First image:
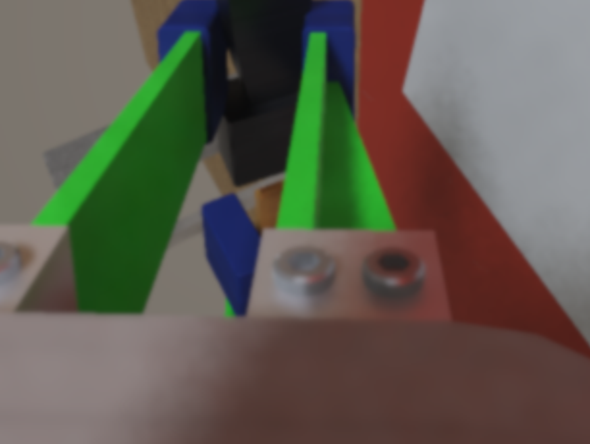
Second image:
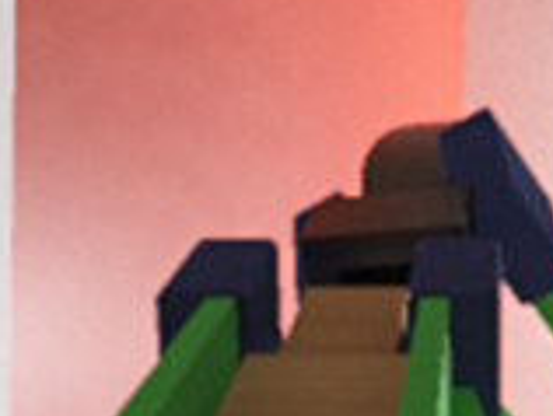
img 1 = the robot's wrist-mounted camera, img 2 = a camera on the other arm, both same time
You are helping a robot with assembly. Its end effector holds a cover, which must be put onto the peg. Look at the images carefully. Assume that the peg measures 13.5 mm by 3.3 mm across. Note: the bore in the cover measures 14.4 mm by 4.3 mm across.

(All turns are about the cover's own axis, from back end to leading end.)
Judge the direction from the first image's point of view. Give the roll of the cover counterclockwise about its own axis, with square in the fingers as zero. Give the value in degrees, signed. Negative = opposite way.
25

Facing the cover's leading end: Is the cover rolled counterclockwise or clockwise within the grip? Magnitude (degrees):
clockwise, 25 deg

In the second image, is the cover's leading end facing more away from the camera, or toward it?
toward

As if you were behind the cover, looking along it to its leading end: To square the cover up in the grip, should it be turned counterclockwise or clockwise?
clockwise
